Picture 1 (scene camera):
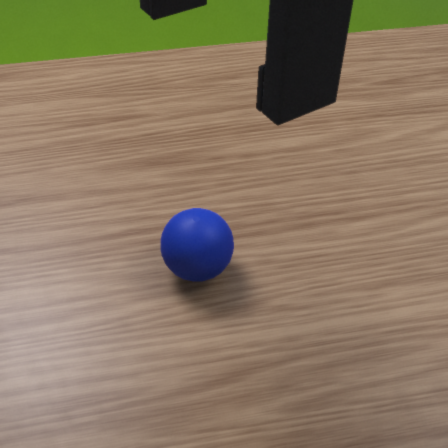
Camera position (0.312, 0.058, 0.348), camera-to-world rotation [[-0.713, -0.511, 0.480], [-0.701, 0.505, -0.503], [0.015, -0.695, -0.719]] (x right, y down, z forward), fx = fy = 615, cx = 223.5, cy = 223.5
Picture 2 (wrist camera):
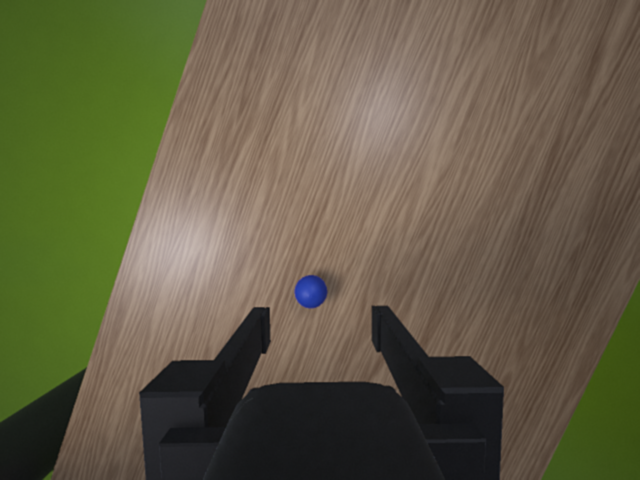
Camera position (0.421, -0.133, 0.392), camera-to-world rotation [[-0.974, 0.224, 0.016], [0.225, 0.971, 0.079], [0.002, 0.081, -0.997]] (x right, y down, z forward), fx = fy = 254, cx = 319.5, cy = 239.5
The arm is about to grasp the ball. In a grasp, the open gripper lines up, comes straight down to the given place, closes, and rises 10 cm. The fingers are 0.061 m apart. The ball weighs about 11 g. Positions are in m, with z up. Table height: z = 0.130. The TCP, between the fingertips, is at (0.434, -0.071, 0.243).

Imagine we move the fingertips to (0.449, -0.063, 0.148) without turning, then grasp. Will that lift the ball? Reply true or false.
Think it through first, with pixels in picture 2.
Open fingertips: (277, 295) and (339, 294)
Their height above the table: 0.018 m
Way in: clear.
The fingers overlap it by 0.015 m from their tips.
Width at the pads: 0.031 m
Once gripped, the pads press on it about 10° from head-on.
Weight: about 11 g
Center of mass: (310, 291), 0.003 m horizontally from the middle of where it's gripped
The pads can hold that.
Answer: true
